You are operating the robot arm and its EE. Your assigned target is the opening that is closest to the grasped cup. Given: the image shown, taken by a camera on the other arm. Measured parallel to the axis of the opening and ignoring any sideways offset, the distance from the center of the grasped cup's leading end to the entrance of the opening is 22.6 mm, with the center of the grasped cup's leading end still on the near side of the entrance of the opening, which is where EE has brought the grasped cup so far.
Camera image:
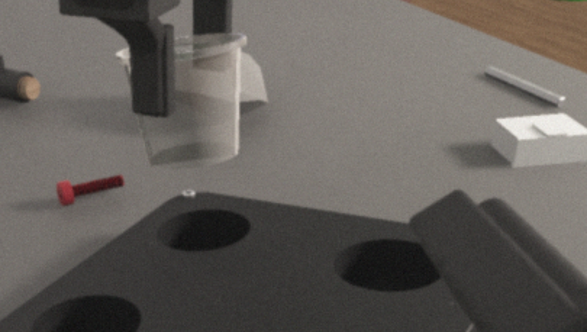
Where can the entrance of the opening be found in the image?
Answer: [203, 229]
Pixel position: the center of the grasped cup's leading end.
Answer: [193, 156]
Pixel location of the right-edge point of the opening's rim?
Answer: [250, 224]
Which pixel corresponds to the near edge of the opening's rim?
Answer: [205, 251]
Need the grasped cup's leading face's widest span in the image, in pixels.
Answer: 90
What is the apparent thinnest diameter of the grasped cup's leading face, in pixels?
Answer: 22
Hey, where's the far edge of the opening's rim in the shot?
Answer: [201, 209]
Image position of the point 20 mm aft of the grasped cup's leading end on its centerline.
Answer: [185, 89]
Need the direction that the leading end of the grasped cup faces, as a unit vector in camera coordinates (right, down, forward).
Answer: [0.14, 0.90, 0.42]
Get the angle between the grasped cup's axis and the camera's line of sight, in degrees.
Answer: 76
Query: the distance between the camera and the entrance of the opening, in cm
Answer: 24.9 cm
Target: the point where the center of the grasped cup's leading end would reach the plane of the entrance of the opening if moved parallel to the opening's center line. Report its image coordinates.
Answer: [199, 223]
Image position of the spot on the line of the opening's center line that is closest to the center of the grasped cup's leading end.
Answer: [196, 161]
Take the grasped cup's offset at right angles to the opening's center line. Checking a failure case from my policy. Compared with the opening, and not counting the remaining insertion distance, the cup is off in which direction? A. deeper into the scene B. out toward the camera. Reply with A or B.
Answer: A
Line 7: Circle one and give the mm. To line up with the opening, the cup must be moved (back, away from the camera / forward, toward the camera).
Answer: Forward, toward the camera, 4.6 mm
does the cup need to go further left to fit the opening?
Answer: no
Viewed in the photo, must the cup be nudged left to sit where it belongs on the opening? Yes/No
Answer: No
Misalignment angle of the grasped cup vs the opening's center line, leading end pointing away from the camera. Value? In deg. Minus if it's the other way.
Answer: -6
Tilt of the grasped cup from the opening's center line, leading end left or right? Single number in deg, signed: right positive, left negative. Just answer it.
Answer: 1
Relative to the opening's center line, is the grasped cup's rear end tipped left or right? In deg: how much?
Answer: 1° left
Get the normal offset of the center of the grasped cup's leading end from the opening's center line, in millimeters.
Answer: 4.7
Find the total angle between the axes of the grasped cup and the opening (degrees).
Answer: 7
